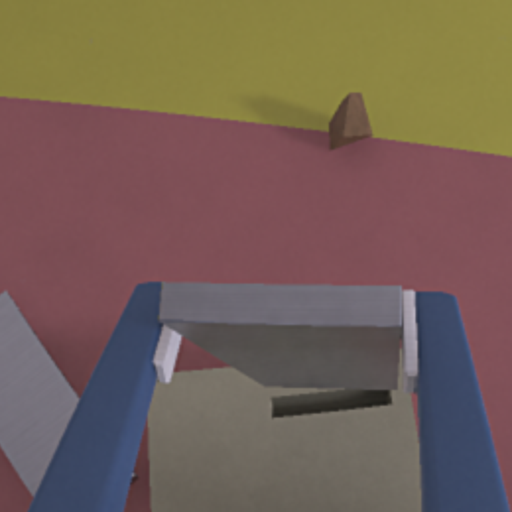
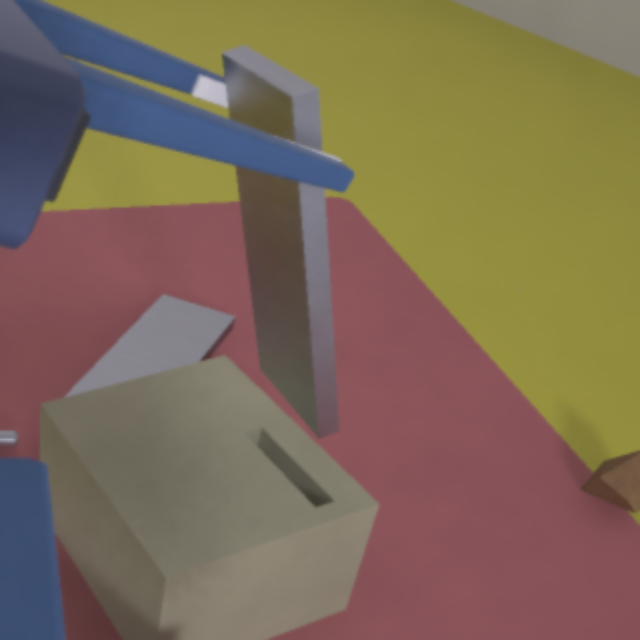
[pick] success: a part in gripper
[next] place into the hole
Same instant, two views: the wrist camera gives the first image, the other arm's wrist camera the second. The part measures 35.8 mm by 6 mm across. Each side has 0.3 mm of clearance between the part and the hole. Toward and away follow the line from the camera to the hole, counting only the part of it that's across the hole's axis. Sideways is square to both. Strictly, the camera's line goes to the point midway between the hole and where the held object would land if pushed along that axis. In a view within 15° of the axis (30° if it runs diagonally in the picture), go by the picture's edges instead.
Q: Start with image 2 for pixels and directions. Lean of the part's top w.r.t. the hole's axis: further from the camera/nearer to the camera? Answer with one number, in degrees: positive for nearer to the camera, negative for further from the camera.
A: 5
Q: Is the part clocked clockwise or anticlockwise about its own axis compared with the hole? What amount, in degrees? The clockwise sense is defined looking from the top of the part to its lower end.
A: Clockwise, 9°
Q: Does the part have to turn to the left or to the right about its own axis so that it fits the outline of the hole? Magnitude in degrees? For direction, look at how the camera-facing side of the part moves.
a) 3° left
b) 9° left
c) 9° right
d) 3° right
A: c
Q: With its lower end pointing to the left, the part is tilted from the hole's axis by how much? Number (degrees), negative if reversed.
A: -13
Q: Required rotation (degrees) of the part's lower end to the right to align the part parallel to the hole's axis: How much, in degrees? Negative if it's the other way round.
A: -13
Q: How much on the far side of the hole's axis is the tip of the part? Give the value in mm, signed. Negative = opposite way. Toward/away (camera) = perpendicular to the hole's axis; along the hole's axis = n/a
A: -1.4
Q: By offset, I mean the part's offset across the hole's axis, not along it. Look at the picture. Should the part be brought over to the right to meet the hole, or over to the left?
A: right
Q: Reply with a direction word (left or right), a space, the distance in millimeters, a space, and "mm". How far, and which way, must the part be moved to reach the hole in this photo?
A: right 1.3 mm
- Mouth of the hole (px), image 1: [331, 401]
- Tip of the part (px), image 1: [331, 377]
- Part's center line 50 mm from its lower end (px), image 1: [311, 351]
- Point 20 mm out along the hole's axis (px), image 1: [330, 378]
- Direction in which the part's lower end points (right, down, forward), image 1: [0.06, 0.30, 0.95]
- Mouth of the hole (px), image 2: [287, 465]
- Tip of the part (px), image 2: [297, 399]
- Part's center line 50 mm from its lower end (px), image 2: [283, 248]
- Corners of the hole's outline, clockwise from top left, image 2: [243, 432], [261, 427], [334, 501], [315, 507]
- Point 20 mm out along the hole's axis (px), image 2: [299, 413]
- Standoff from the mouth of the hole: 25.9 mm
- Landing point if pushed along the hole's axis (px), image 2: [282, 467]
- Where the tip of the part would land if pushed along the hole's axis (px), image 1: [332, 407]
